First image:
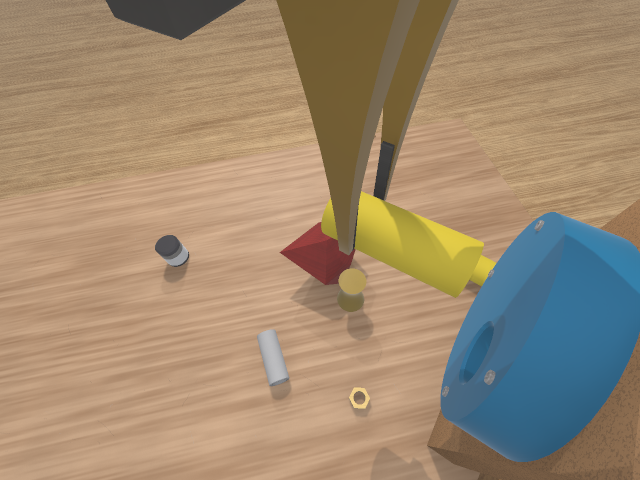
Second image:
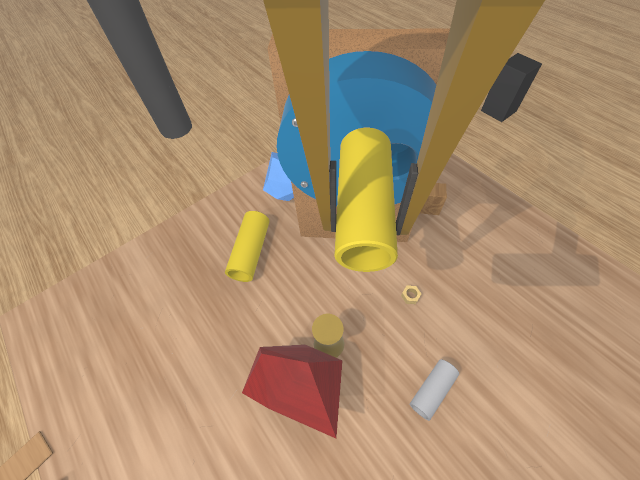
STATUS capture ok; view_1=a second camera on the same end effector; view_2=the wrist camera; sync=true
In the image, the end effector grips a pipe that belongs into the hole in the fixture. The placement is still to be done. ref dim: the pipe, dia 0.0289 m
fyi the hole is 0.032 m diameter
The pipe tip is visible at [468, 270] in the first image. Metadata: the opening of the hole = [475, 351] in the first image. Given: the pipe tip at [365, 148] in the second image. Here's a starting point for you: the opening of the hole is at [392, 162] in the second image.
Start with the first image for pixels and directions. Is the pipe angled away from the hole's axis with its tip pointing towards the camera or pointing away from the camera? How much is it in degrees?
0°
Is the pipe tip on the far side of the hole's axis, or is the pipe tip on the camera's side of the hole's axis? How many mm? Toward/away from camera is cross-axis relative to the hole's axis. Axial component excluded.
camera's side, 20.2 mm
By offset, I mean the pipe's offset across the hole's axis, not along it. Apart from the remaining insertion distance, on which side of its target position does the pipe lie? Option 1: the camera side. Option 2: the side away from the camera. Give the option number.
1
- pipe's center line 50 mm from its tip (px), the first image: [372, 226]
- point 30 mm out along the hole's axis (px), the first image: [420, 320]
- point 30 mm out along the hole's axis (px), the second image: [394, 196]
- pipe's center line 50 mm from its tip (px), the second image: [365, 218]
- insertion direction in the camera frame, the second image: [0.09, -0.85, 0.52]
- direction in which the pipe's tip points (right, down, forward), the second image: [0.07, -0.85, 0.52]
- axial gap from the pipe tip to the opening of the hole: 22.9 mm
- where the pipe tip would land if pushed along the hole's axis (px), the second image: [366, 122]
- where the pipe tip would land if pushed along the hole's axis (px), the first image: [519, 294]
